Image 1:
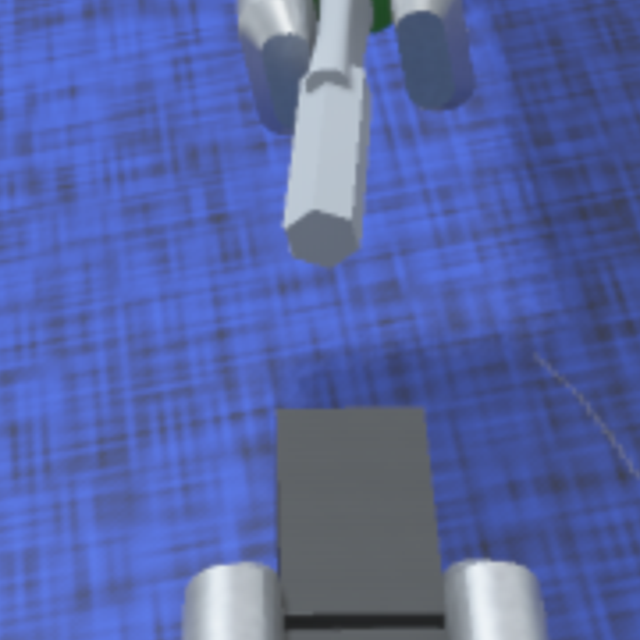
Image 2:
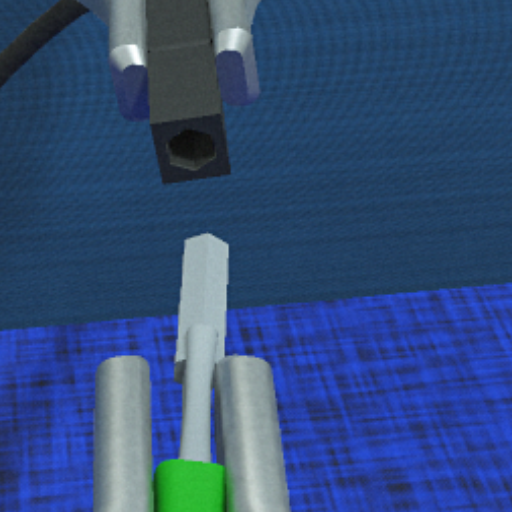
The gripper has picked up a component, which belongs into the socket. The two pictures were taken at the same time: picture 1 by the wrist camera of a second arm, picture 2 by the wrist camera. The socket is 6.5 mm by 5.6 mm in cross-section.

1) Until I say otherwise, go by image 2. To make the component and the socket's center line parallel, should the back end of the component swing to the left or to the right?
Right

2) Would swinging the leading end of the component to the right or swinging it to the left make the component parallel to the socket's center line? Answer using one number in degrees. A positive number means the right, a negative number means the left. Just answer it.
-6

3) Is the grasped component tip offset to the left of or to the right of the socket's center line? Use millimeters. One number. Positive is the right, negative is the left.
0.8

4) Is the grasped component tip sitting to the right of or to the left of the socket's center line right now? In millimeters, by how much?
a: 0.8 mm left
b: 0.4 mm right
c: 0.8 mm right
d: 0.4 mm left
c

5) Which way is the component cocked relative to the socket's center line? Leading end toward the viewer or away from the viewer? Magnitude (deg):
1 degree toward

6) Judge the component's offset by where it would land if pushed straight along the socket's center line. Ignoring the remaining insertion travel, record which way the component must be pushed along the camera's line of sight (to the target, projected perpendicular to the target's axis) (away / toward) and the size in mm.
Away, 1.5 mm

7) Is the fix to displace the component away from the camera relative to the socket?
Yes

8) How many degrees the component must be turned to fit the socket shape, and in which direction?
14° counterclockwise

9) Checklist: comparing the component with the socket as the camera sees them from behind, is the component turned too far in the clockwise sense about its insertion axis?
Yes
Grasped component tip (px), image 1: (321, 239)
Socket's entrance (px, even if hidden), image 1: (348, 467)
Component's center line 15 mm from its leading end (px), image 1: (334, 111)
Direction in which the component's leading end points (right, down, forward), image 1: [-0.08, 0.52, -0.85]
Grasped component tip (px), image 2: (205, 250)
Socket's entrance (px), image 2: (191, 149)
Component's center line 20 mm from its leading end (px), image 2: (197, 390)
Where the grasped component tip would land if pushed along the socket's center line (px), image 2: (196, 139)
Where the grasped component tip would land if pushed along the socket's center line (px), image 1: (334, 450)
